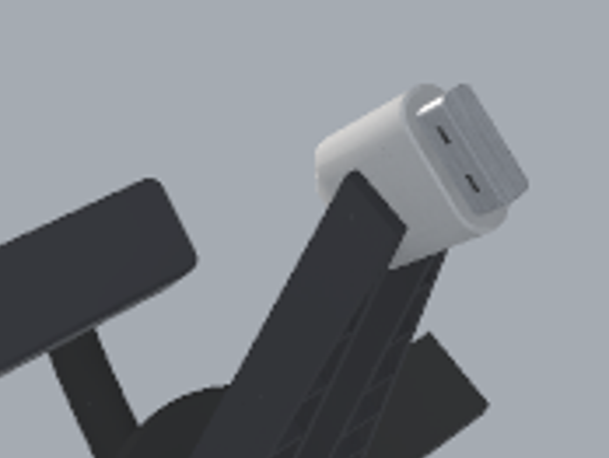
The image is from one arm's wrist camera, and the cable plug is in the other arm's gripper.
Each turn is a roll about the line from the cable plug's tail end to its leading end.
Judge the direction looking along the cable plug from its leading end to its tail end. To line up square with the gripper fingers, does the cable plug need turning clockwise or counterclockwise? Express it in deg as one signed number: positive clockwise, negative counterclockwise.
5
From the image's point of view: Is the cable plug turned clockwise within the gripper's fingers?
No
